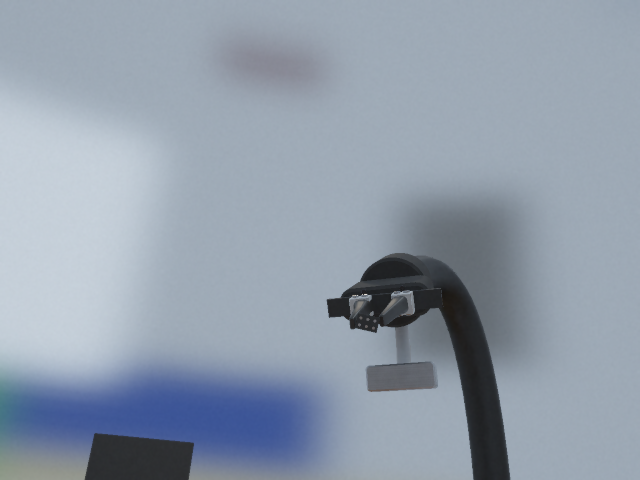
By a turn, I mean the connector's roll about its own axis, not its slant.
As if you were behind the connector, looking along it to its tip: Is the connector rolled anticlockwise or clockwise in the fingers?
Anticlockwise
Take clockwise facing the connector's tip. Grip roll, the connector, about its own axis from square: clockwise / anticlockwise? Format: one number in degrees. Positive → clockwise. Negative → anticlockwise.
18
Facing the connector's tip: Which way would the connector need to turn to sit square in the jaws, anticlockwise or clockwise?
Anticlockwise
